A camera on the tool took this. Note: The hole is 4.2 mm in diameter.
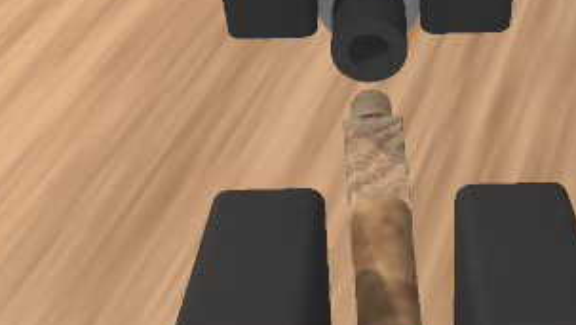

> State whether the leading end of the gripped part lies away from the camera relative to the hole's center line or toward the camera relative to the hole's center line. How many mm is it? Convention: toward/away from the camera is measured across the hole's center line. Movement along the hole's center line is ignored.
2.9 mm away
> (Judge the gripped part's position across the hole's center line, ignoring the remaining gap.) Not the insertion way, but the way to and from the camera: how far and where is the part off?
2.9 mm too far from the camera
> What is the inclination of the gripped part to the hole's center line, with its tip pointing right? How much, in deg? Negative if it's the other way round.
-2.7
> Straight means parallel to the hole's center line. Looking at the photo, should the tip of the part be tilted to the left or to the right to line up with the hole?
To the right.
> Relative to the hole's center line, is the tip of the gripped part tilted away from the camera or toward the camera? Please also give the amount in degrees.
0.8° toward
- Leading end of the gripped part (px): (370, 104)
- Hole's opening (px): (369, 51)
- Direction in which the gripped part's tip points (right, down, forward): [-0.05, -0.79, 0.61]
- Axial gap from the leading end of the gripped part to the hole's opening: 4.5 mm
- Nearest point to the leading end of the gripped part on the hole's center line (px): (369, 81)
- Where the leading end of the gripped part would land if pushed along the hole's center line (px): (370, 75)
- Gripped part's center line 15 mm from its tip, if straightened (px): (371, 213)
